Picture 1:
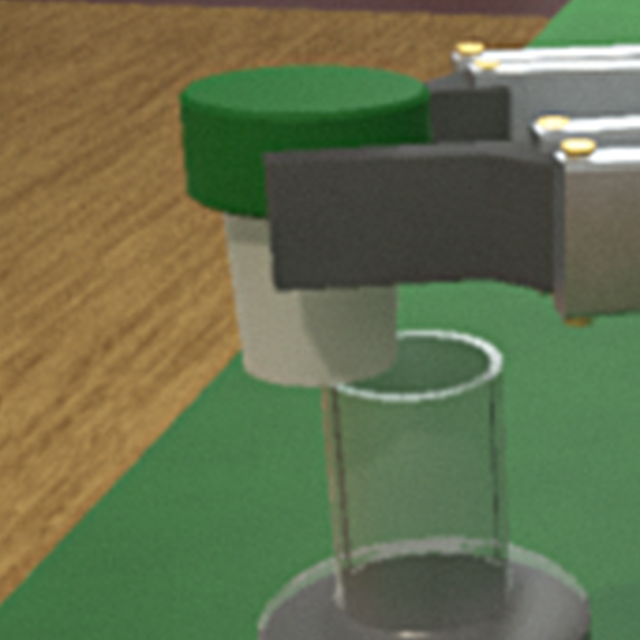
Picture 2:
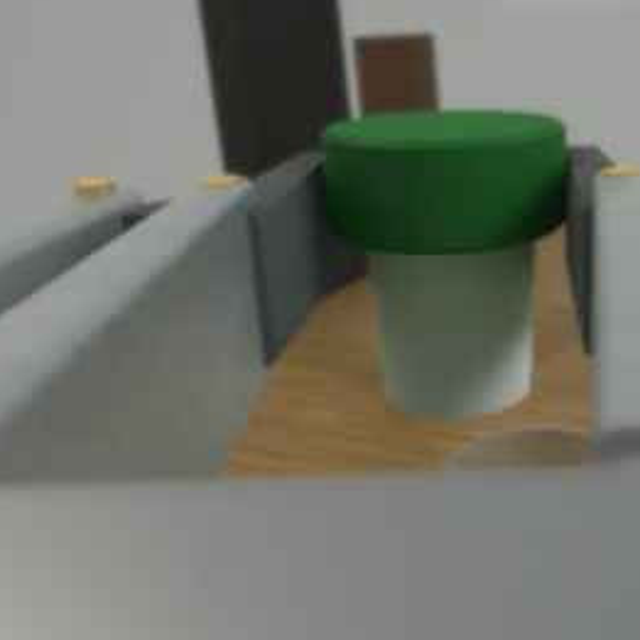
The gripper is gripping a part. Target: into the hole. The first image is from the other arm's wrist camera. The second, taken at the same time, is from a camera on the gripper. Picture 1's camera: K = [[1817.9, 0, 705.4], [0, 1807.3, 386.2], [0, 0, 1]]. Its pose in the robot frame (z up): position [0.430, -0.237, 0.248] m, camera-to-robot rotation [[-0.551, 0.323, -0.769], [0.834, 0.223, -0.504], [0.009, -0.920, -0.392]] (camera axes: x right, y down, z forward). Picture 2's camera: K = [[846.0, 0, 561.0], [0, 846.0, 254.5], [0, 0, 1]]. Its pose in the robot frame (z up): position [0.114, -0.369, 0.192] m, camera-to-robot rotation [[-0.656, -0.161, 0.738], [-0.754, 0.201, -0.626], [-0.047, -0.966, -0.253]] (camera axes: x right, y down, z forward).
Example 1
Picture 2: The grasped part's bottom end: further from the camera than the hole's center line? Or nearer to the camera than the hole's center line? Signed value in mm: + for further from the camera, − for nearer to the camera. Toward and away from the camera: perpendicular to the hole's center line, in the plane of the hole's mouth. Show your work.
Picture 2: bottom at (459, 385), hole at (536, 469)
Picture 1: bottom at (320, 359), hole at (411, 363)
Let g be the gap along the axis, d the offset away from picture 2's camera, and s the offset to the right in picture 2
s ≈ -11.8 mm
In picture 2 it looks 15.1 mm out along the axis: 0.88 g + 0.48 d + 0.02 s = 15.1
In picture 1 it looks -14.9 mm across the axis (right is positive): -0.98 d - 0.21 s = -14.9
Solving: g = 7.8 mm, d = 17.7 mm
Answer: 17.7

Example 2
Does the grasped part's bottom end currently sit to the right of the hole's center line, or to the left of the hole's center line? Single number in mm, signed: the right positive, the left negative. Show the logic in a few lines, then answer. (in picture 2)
Bottom at (459, 385), hole at (536, 469)
Gap along the axis ≈ 7.9 mm
Pushed straight in, it lands at (462, 426)
Its miss has a component of 70.6 px to the left
Scale that way ≈ 5.97 px/mm
Offset = 70.6 / 5.97 = 11.8 mm
Answer: -11.8

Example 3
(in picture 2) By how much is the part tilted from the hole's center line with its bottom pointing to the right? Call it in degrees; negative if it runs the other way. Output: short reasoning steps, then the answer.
Bottom at (459, 385)
30 mm back along its center line: (450, 219)
If it were straight, that would be at (445, 218)
The difference has a component of 5.6 px to the right
At about 6.07 px/mm, that's 5.6 / 6.07 = 0.9 mm
Its back end leans asin(0.9 / 30) = 2° that way, so its bottom points to the left
Answer: -2
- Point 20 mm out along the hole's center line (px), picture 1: (405, 257)
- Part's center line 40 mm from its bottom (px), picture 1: (307, 123)
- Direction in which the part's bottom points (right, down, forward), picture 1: [-0.02, 0.93, 0.36]
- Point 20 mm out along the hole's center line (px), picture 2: (529, 351)
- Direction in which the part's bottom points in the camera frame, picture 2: [0.01, 0.96, 0.28]
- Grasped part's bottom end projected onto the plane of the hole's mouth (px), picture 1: (324, 402)
